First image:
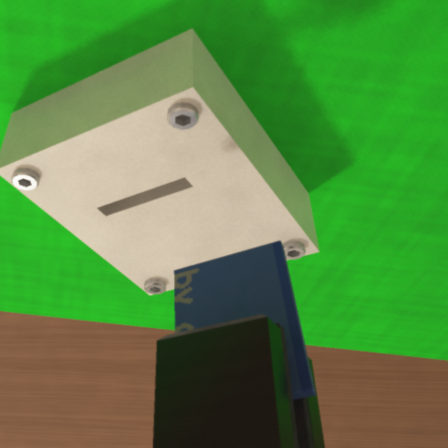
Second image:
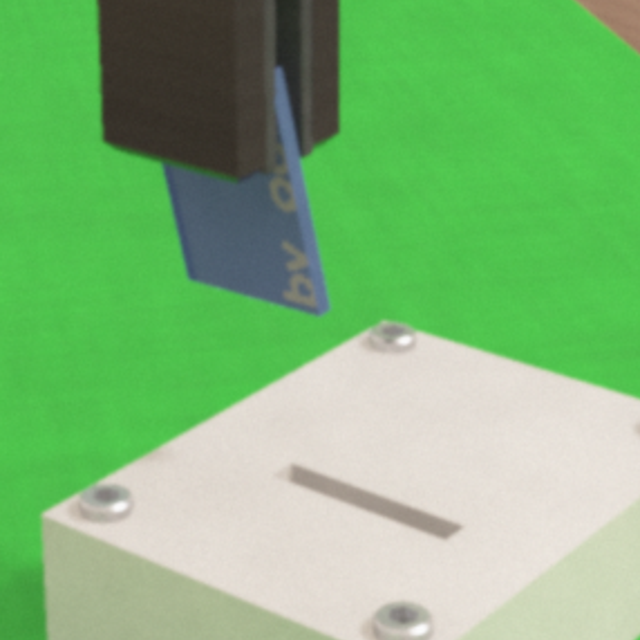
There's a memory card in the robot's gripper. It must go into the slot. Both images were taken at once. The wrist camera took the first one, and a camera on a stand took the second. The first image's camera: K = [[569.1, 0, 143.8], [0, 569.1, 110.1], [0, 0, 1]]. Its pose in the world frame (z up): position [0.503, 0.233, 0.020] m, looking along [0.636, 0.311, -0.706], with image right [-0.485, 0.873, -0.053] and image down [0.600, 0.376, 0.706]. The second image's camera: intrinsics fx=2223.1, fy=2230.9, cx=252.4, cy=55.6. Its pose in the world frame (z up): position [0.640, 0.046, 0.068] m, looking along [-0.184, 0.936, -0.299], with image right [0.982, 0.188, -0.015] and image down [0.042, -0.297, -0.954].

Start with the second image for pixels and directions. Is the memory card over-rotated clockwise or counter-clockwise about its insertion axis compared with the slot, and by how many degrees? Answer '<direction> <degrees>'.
clockwise 7
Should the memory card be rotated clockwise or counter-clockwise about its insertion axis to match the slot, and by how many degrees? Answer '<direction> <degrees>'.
counter-clockwise 7
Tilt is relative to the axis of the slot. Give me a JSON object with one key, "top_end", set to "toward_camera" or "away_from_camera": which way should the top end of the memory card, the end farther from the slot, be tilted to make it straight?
{"top_end": "away_from_camera"}
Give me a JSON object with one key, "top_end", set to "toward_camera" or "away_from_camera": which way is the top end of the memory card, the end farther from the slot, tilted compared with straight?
{"top_end": "toward_camera"}
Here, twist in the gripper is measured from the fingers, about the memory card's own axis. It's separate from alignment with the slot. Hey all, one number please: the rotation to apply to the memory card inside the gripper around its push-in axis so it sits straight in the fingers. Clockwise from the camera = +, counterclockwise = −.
-8°
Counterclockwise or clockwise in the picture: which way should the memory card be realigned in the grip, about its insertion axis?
counterclockwise
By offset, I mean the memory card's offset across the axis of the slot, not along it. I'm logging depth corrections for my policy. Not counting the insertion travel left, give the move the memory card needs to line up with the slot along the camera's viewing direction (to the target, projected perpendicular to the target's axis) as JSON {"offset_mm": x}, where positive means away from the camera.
{"offset_mm": -15.6}
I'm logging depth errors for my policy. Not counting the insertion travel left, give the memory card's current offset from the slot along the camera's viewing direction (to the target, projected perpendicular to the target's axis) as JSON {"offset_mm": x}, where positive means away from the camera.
{"offset_mm": 15.6}
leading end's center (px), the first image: [227, 258]
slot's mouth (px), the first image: [143, 197]
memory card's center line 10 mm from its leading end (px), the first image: [231, 297]
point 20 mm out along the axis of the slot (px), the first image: [138, 270]
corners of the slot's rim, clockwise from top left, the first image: [96, 207], [184, 177], [193, 186], [105, 216]
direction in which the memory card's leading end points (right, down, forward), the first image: [0.03, -0.57, 0.82]
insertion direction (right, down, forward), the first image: [0.05, -0.71, 0.71]
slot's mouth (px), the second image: [366, 500]
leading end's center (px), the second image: [257, 295]
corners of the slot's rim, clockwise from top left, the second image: [271, 475], [292, 462], [465, 526], [445, 540]
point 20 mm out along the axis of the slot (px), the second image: [366, 348]
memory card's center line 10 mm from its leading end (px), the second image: [242, 223]
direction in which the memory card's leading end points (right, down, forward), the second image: [0.19, 0.92, 0.33]
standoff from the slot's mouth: 20.1 mm
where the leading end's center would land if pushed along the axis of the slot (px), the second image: [259, 440]
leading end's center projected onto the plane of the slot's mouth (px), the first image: [223, 183]
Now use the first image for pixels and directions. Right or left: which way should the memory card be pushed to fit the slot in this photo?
It should be pushed to the left.
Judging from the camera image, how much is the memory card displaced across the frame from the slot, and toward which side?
19.4 mm toward the right
